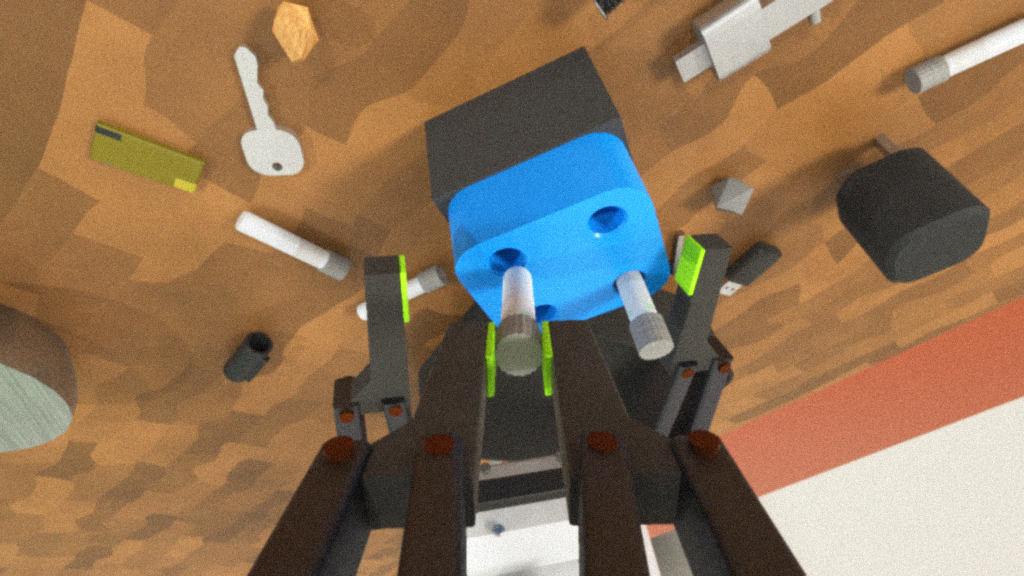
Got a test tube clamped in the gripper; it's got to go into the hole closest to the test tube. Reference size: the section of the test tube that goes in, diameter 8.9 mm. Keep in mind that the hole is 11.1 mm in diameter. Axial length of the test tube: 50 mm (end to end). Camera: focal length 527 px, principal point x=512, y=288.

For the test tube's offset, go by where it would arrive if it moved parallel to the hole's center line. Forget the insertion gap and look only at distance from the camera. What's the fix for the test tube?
Move it toward the camera.

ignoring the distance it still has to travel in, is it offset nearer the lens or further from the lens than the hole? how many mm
further from the lens, 4.9 mm

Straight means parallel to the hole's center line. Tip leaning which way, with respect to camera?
Away from the camera.

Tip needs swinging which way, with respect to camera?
Toward the camera.

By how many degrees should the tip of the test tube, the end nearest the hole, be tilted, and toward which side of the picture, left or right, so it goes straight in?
4° to the left
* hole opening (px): x=506, y=262
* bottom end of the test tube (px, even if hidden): x=517, y=278
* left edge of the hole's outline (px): x=489, y=266
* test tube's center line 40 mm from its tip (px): x=518, y=335
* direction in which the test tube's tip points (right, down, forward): [0.00, -0.37, 0.93]
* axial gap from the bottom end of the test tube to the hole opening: 3.3 mm
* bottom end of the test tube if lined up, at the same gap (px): x=508, y=270
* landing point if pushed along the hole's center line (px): x=515, y=270
